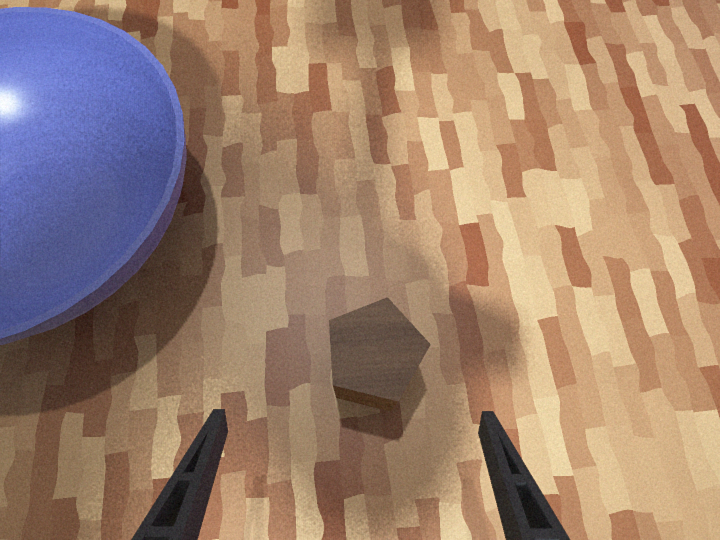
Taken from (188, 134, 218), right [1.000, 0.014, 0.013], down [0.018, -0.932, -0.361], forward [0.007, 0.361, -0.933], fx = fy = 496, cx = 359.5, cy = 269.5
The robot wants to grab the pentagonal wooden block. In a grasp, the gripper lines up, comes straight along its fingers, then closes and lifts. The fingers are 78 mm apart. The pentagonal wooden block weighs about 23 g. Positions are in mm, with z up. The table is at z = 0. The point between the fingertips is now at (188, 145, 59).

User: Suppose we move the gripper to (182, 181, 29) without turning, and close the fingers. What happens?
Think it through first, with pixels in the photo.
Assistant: Open fingertips: (240, 330) and (440, 332)
Their height above the table: 29 mm
Way in: clear.
The fingers overlap it by 20 mm from their tips.
Width at the pads: 37 mm
Once gripped, the pads press on it head-on.
Weight: about 23 g
Center of mass: (373, 358)
The pads can hold that.
Answer: It's held firmly, and lifts cleanly.

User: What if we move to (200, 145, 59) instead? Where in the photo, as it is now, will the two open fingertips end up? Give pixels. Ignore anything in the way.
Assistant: (268, 421) and (521, 422)

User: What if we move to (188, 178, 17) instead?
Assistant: (259, 346) and (449, 347)

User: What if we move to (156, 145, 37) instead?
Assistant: (151, 423) and (375, 425)
